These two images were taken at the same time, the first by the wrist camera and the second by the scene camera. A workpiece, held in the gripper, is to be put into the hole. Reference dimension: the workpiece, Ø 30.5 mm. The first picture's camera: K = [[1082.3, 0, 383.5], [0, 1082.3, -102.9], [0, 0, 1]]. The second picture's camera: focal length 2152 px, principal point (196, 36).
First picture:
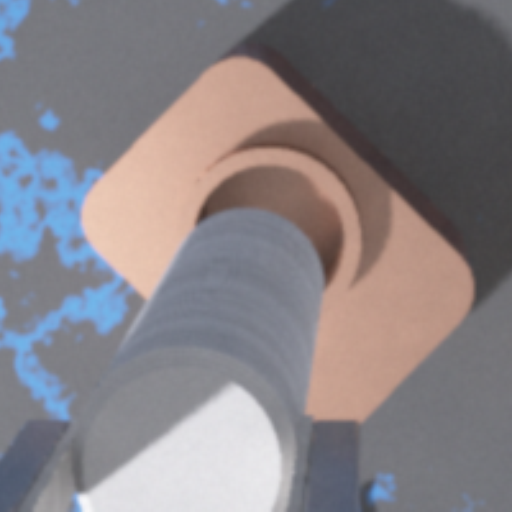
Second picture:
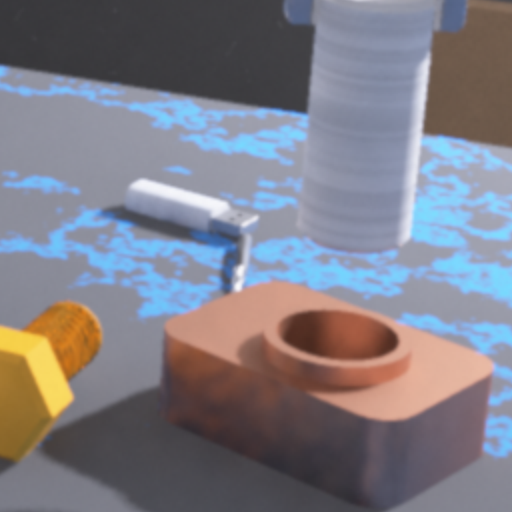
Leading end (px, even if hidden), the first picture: (247, 282)
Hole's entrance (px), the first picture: (268, 240)
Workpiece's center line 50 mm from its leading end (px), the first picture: (205, 400)
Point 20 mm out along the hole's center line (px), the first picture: (258, 271)
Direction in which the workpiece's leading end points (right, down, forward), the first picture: [0.00, 0.00, 1.00]
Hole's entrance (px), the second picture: (337, 334)
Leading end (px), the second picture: (352, 236)
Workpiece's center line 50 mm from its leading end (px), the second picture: (370, 59)
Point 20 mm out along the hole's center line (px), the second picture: (344, 267)
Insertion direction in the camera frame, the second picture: [-0.08, 0.96, 0.28]
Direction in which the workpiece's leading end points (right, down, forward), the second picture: [-0.08, 0.96, 0.28]
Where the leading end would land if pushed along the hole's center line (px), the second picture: (342, 336)
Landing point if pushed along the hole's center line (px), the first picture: (263, 235)

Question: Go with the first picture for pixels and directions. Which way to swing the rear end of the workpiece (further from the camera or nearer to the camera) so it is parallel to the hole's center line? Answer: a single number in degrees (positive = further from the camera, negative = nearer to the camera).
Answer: 0

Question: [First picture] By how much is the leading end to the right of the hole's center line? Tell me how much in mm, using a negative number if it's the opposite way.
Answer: -1.4

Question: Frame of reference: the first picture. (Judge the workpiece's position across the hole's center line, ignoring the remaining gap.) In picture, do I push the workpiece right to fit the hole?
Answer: Yes

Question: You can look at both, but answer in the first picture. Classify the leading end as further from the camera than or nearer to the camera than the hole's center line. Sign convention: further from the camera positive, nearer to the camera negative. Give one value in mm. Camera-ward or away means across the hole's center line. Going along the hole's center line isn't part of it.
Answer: -0.7

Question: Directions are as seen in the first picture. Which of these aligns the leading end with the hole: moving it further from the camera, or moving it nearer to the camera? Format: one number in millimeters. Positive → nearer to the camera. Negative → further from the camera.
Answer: -0.7
